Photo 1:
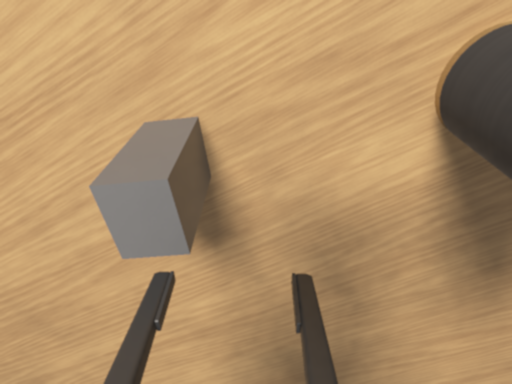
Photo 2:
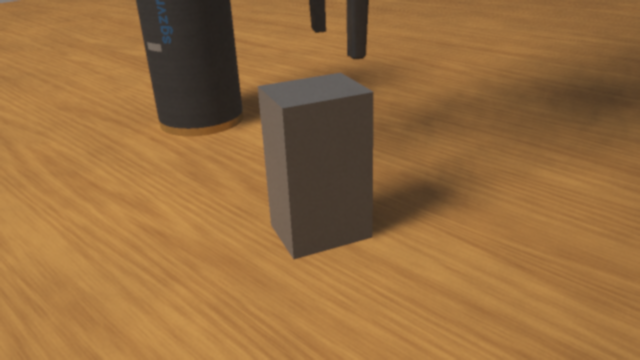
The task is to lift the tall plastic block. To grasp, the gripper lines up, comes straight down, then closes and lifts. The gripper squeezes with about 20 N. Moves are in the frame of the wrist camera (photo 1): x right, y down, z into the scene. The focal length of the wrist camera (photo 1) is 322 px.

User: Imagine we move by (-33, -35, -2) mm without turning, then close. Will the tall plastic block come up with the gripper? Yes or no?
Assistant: Yes

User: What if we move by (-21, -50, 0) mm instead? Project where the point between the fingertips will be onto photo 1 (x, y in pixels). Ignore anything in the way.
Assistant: (178, 142)

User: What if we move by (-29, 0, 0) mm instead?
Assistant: (157, 276)

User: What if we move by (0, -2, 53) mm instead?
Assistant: (240, 247)

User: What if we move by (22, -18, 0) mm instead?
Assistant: (291, 228)
